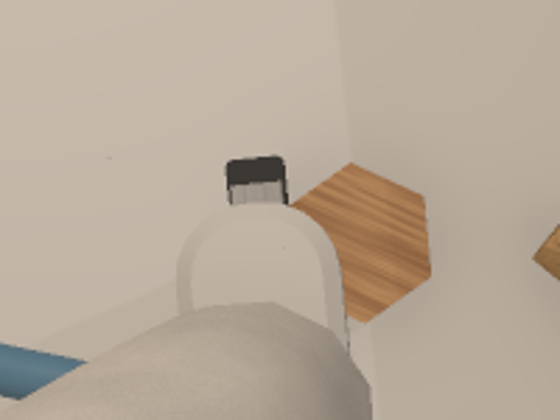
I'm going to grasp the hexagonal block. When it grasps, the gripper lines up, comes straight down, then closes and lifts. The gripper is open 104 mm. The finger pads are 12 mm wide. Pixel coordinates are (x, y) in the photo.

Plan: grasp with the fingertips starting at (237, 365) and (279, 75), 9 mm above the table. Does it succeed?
No.
